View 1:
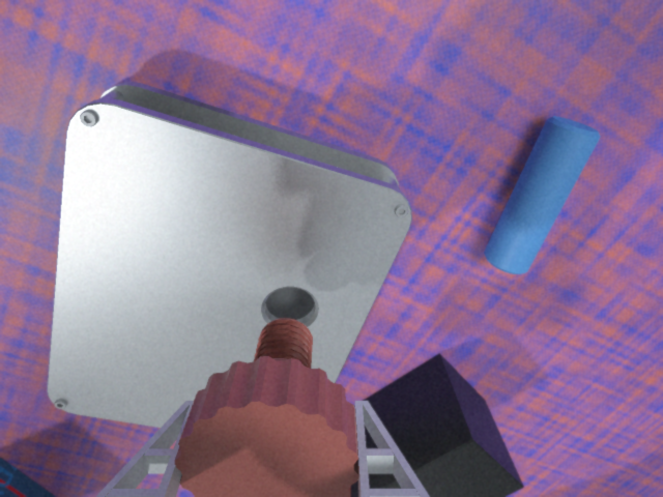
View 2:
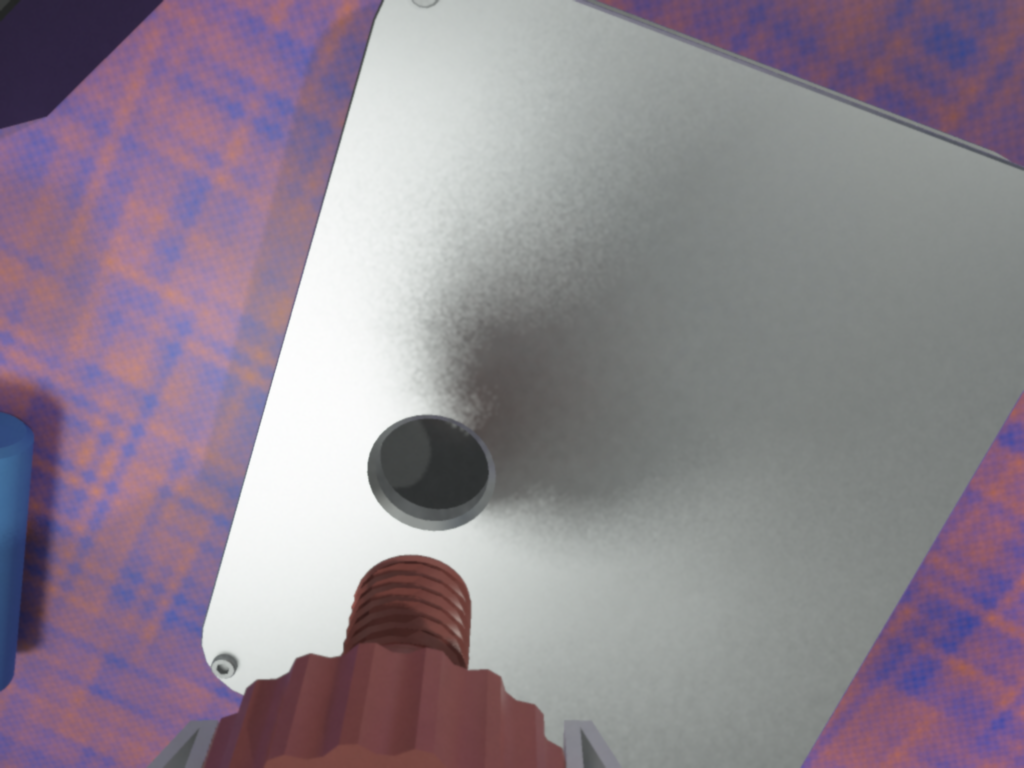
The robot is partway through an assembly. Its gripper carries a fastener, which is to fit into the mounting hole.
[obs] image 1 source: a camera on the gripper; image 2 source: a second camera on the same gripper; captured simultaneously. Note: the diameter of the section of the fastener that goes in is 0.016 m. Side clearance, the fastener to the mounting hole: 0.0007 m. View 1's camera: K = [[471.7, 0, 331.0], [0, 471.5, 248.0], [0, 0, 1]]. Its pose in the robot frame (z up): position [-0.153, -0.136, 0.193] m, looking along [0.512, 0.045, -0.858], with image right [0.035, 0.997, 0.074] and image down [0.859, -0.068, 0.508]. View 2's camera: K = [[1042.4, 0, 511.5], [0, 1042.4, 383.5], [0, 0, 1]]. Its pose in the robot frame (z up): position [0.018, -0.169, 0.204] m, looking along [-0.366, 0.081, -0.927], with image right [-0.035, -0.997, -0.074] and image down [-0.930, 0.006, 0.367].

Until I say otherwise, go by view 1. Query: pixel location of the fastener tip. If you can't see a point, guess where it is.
(286, 339)
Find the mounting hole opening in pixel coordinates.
(290, 309)
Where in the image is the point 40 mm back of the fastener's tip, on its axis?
(270, 451)
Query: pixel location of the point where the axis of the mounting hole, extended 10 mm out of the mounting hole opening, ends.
(290, 328)
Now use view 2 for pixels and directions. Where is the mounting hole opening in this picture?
(430, 474)
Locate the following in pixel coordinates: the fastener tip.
(413, 599)
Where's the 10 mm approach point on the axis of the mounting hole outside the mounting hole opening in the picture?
(420, 505)
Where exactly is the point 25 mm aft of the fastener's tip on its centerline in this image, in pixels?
(394, 738)
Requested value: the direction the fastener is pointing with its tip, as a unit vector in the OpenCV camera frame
[0.00, -0.44, 0.90]
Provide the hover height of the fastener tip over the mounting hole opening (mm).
23 mm
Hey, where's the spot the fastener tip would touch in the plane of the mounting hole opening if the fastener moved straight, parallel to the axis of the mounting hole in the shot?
(437, 516)
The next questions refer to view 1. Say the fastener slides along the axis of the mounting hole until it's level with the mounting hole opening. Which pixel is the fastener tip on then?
(286, 292)
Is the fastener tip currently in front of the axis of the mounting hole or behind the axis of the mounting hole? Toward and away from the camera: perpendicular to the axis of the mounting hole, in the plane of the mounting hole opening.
In front
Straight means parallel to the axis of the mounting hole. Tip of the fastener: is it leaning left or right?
Right.
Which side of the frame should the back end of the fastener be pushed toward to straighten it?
Right
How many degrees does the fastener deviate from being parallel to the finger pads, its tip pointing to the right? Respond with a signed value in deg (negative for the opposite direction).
0.0
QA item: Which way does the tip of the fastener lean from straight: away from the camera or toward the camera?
The tip leans 4.3° away from the camera.
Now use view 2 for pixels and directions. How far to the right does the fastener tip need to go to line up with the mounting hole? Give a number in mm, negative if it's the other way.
-3
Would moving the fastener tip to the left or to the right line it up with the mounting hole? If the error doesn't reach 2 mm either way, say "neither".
Left
